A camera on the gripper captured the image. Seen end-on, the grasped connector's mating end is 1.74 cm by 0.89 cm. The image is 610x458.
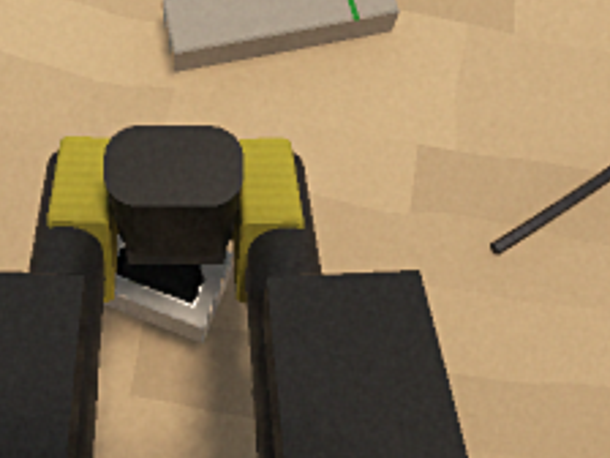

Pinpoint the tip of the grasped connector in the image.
(176, 241)

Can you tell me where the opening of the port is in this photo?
(160, 268)

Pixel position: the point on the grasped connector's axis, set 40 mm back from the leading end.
(173, 172)

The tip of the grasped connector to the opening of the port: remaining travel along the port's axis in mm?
Hard to tell when looking along the axis: probably 2 to 20 mm. A look from the side would help.

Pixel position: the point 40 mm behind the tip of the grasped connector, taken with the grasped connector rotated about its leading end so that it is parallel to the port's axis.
(171, 171)

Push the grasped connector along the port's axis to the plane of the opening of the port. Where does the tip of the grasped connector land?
(177, 256)

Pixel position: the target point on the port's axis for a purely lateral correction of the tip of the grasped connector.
(157, 254)

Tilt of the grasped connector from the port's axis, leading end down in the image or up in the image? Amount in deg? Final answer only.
0°

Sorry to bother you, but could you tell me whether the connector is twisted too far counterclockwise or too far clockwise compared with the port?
Counterclockwise

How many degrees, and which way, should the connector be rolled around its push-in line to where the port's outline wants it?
22° clockwise.

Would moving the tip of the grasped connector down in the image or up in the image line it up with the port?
down

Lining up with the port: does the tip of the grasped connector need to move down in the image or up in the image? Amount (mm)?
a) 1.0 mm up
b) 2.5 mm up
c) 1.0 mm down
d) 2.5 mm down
d
